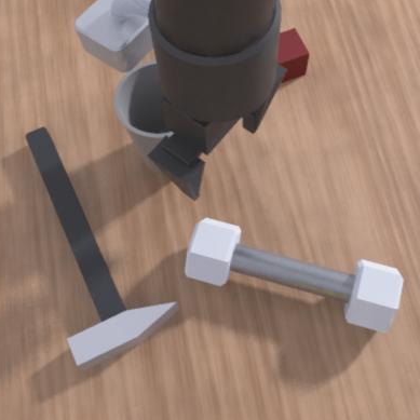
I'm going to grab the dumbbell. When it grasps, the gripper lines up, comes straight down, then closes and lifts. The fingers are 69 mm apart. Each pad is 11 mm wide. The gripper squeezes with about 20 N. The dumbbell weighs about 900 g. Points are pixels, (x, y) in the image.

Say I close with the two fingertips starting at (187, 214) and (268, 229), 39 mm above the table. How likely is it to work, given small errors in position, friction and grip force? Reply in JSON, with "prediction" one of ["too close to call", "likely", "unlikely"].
{"prediction": "unlikely"}
